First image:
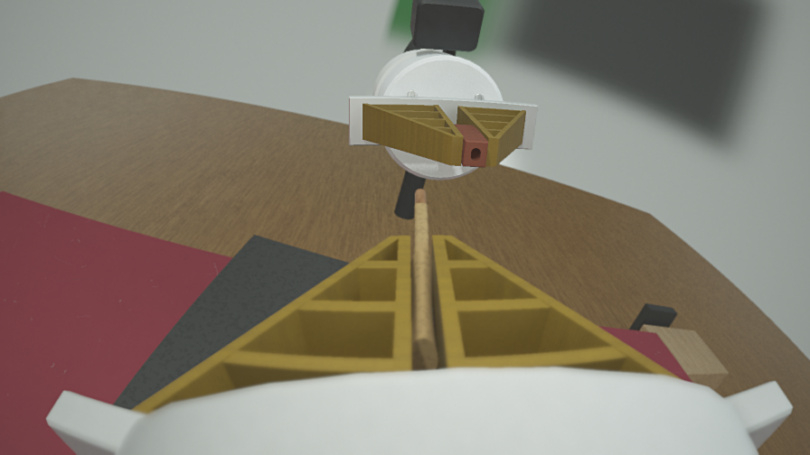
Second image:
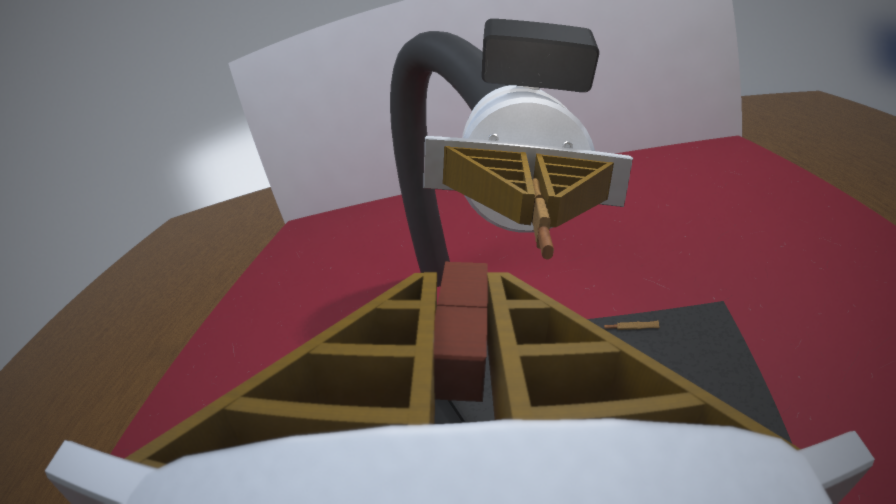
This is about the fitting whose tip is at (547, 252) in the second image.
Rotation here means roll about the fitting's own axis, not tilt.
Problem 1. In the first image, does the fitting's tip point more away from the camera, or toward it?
away
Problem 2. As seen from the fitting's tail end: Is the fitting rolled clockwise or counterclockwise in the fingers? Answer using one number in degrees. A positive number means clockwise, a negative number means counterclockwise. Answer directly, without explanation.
0.0
